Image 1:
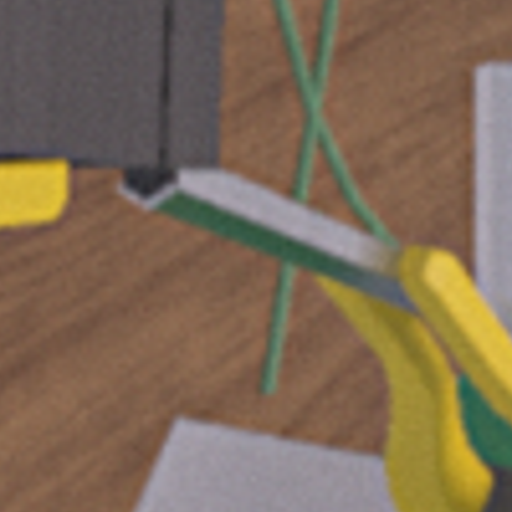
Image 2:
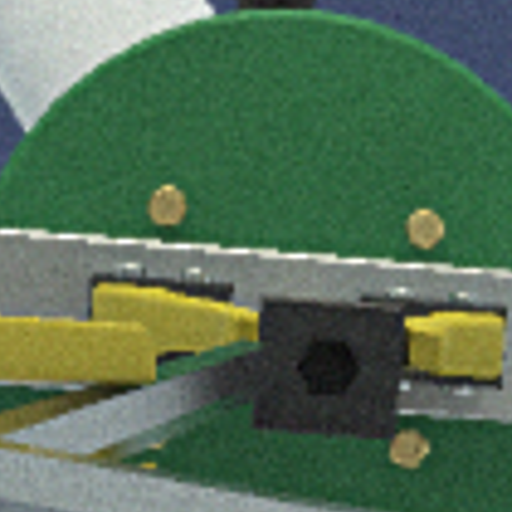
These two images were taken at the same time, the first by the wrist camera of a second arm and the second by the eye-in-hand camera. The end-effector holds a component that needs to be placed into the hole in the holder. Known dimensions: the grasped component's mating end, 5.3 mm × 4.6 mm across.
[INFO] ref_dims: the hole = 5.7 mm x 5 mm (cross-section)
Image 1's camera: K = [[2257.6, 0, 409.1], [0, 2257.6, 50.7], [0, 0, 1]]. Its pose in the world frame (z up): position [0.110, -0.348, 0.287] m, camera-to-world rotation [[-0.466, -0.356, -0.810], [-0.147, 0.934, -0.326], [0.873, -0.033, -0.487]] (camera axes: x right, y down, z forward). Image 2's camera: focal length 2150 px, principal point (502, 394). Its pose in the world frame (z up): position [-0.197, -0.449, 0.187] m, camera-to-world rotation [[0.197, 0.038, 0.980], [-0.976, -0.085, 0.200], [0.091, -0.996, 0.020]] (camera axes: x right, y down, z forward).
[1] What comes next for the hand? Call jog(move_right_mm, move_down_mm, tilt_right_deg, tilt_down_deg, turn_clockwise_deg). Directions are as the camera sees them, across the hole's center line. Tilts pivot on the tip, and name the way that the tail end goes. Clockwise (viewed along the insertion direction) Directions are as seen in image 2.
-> jog(6.5, 0.1, 10, -3, -5)
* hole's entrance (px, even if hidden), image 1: (152, 80)
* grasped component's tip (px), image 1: (148, 171)
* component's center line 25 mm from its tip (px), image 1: (293, 232)
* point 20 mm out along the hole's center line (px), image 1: (289, 100)
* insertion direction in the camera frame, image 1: [-0.44, -0.09, -0.89]
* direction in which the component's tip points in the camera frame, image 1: [-0.37, -0.25, -0.89]
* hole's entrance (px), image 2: (328, 367)
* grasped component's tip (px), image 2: (254, 367)
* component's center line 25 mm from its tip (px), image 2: (186, 392)
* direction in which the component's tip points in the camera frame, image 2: [0.09, -0.09, 0.99]
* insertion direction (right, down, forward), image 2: [-0.07, -0.04, 1.00]
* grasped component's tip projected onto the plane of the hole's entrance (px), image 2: (254, 367)
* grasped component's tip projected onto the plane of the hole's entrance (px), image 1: (144, 170)

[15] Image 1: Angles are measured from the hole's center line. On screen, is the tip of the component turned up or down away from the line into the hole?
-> up

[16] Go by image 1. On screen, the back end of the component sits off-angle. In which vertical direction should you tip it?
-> Up
